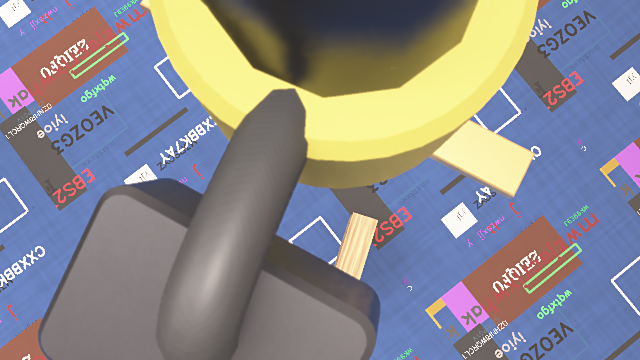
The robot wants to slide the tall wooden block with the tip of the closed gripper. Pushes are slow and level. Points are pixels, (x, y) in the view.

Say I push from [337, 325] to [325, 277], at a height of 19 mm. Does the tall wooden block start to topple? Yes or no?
No
